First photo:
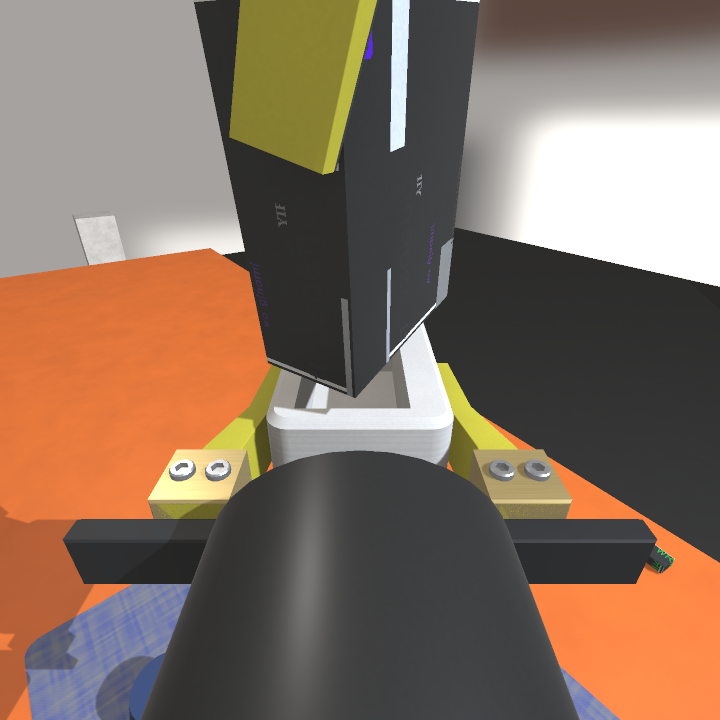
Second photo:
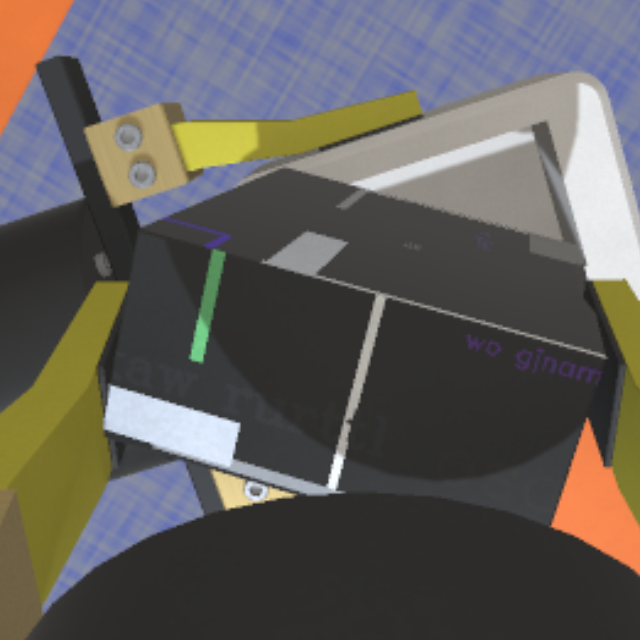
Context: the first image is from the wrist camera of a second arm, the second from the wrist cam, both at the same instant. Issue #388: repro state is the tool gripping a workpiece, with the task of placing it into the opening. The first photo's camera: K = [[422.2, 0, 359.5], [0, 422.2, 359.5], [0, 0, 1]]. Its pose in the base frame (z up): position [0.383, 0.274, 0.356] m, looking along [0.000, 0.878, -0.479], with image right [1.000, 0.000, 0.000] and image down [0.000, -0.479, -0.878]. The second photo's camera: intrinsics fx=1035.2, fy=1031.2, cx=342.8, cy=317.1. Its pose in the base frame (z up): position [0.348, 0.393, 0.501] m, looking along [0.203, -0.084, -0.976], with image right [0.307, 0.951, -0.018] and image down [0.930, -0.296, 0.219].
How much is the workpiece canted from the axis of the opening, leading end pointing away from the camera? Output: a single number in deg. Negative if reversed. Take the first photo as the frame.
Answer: 9
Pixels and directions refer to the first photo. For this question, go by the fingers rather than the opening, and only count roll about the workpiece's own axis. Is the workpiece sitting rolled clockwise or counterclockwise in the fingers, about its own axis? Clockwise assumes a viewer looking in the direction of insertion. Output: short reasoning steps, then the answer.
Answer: Across its leading end, its midline runs from (328, 315) to (408, 339)
Square in the fingers, that would run from (323, 320) to (412, 333)
So it's rolled about 14° clockwise
Final answer: Clockwise
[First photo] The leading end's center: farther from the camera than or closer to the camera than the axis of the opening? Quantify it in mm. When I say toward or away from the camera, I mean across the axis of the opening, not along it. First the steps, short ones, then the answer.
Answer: Leading end at (366, 326), opening at (353, 354)
Gap along the axis ≈ 11.9 mm
Pushed straight in, it lands at (366, 361)
Its miss has a component of 6.5 px closer to the camera
Scale that way ≈ 1.47 px/mm
Offset = 6.5 / 1.47 = 4.4 mm
Final answer: Closer, 4.4 mm
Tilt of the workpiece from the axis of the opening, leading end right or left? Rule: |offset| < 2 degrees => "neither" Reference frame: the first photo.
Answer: neither
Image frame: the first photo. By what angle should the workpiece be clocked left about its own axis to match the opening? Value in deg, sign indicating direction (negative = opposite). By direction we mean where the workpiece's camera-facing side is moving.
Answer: -32
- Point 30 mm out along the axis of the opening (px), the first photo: (353, 264)
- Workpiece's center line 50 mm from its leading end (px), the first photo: (362, 146)
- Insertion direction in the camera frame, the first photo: [0.00, 0.88, 0.48]
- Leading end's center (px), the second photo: (410, 275)
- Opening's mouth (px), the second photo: (423, 239)
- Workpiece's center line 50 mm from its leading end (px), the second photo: (372, 342)
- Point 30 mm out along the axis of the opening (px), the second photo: (433, 264)
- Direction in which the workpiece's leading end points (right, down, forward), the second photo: [0.18, -0.24, 0.96]
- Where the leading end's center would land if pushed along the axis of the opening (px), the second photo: (408, 264)
